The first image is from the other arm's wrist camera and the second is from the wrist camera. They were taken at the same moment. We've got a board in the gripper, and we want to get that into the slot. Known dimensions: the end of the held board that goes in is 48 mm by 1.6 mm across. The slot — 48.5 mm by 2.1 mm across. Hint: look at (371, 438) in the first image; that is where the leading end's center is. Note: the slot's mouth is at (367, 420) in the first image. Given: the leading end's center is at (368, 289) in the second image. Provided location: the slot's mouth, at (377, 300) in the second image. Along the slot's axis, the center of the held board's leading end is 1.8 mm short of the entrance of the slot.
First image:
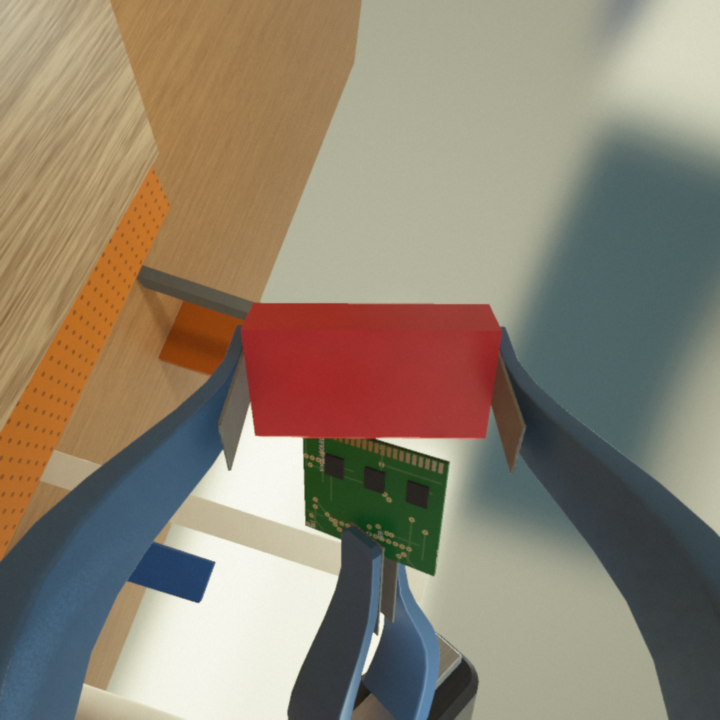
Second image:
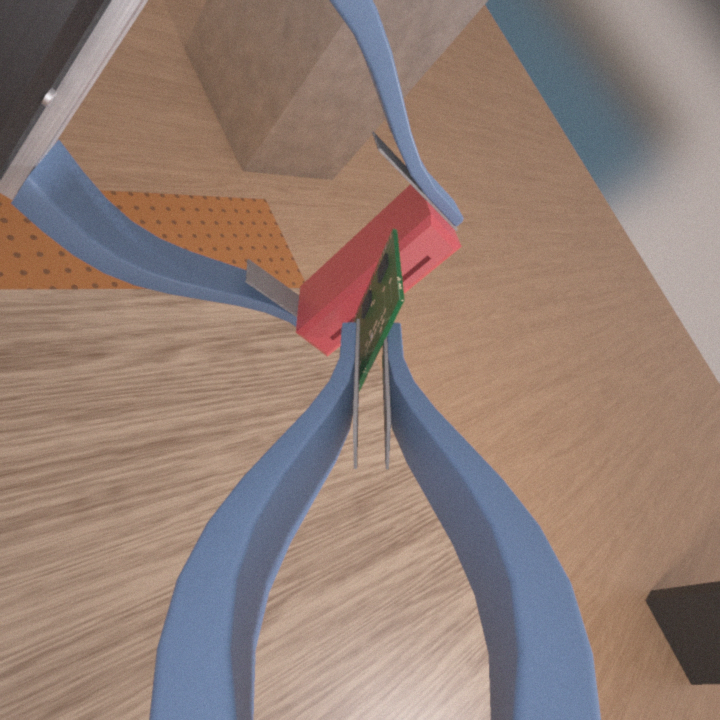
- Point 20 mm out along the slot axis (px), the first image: (367, 470)
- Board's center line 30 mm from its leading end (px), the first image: (368, 514)
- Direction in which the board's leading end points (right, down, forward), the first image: [0.02, -0.89, -0.46]
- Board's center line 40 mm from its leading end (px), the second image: (368, 357)
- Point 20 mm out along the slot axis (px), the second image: (381, 332)
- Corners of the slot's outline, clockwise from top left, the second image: (329, 337), (427, 255), (431, 258), (333, 340)
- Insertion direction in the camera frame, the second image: [-0.04, -0.62, 0.78]
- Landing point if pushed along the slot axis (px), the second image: (368, 286)
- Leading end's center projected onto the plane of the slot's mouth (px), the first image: (371, 434)

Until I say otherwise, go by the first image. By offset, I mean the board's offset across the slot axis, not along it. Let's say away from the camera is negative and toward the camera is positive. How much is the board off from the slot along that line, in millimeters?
+6.5 mm

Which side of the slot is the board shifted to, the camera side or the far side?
The camera side, 6.5 mm.

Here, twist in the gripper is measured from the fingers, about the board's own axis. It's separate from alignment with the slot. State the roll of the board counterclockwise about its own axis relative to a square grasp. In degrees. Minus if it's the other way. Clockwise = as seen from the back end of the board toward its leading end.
-21

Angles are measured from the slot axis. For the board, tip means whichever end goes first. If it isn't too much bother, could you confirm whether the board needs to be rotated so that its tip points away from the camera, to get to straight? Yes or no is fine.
No

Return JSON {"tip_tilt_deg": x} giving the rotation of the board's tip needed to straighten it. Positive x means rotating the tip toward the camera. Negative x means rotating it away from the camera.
{"tip_tilt_deg": 3}

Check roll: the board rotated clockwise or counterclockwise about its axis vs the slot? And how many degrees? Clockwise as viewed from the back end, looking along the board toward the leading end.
Counterclockwise, 25°

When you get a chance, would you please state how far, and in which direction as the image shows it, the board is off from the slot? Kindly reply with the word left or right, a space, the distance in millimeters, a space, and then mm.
right 1.4 mm

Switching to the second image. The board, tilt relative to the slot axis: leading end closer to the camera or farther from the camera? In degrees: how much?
Farther, 2°

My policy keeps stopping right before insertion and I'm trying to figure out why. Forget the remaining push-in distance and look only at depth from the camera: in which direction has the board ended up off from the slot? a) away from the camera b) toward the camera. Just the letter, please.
b
